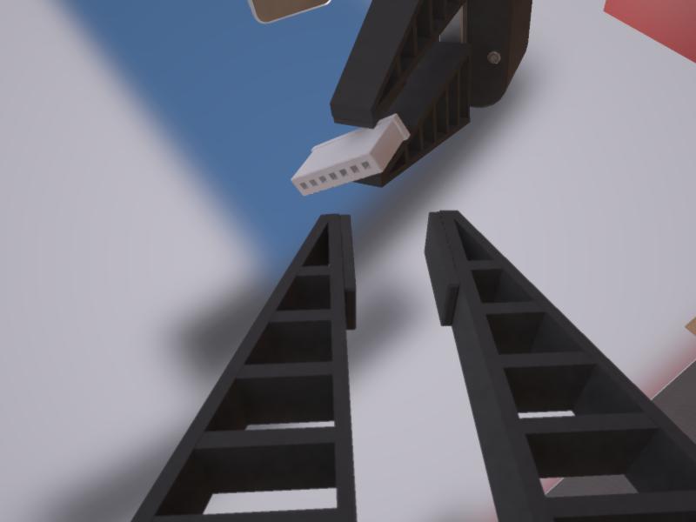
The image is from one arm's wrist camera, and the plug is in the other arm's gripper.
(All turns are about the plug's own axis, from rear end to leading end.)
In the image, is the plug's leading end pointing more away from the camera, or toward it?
toward
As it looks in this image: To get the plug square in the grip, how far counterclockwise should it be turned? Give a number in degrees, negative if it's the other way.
-29
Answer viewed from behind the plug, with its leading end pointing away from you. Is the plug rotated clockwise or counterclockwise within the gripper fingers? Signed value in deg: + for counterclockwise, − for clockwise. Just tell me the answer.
-29
